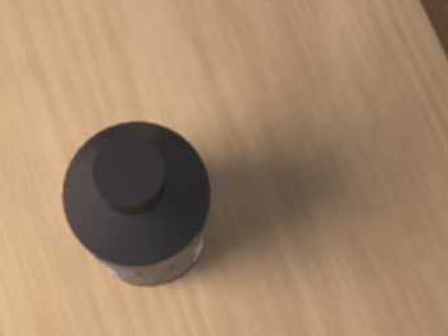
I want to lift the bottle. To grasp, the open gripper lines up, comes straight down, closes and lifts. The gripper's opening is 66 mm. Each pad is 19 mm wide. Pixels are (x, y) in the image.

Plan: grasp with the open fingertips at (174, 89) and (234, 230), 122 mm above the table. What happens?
The fingers miss it, and close on air.
